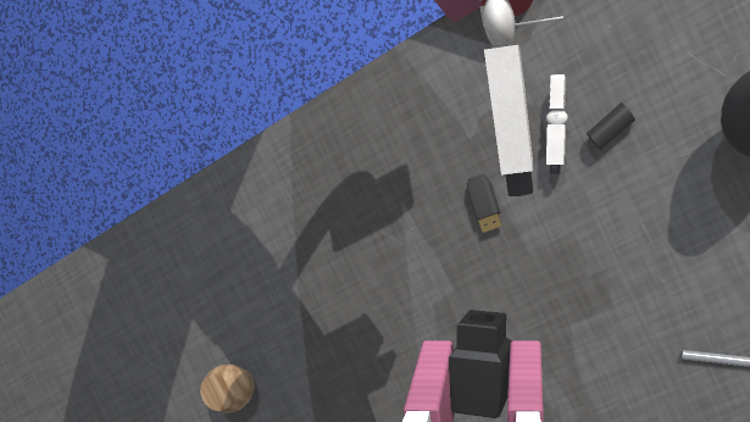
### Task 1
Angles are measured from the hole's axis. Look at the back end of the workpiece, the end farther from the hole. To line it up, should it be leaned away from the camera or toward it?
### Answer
Away
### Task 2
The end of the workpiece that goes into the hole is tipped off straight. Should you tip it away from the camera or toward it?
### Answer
toward
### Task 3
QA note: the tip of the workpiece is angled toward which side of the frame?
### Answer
Right
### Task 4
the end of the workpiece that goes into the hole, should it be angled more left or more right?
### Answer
left
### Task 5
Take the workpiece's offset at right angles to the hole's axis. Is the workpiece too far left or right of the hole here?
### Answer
right
